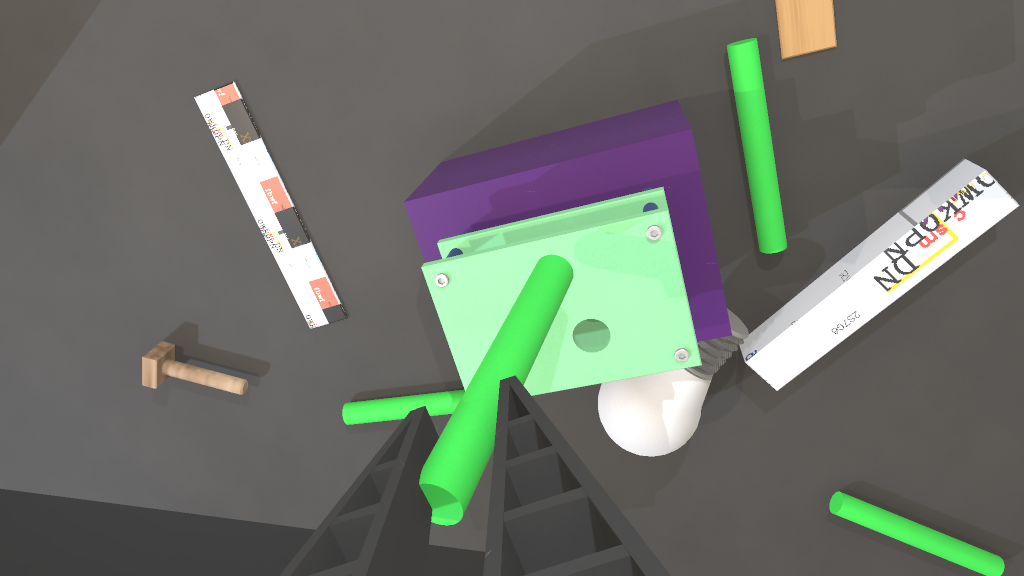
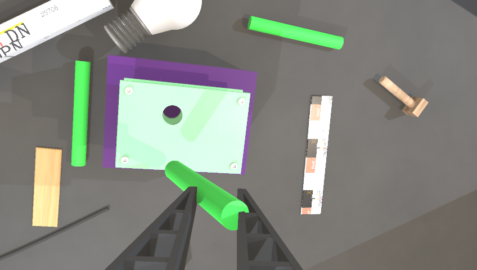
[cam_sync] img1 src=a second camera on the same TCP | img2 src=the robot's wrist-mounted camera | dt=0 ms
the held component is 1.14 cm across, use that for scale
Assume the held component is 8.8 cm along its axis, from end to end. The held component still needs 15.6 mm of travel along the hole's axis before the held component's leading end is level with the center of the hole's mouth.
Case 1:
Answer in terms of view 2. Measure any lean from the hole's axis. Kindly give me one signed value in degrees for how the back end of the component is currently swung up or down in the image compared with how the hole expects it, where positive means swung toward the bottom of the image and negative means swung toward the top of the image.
-5°
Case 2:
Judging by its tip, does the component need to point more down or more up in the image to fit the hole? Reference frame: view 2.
up
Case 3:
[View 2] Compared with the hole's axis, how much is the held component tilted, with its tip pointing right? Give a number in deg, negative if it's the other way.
-14
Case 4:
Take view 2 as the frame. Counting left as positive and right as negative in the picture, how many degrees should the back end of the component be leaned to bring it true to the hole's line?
14°
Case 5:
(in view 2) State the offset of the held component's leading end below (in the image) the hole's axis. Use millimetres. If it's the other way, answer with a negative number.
30.3
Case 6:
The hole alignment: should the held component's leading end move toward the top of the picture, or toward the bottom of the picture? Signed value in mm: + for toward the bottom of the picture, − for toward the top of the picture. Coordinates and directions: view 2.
-30.3
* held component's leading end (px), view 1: [554, 271]
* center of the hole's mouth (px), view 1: [591, 335]
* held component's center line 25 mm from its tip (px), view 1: [529, 320]
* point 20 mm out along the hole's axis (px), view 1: [589, 366]
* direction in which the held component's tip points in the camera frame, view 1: [0.31, -0.53, 0.79]
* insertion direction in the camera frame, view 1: [0.13, -0.40, 0.91]
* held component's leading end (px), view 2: [174, 169]
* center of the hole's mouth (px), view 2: [172, 115]
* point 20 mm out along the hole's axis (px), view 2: [173, 120]
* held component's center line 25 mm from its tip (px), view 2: [186, 179]
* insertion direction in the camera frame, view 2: [-0.19, -0.21, 0.96]
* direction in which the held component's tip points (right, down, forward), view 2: [-0.42, -0.11, 0.90]
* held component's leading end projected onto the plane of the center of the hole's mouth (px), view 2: [173, 162]
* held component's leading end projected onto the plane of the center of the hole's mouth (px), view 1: [558, 252]
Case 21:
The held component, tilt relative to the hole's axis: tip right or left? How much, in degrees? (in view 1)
right, 10°
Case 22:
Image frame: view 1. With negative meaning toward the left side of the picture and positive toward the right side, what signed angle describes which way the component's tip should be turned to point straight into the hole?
-10°
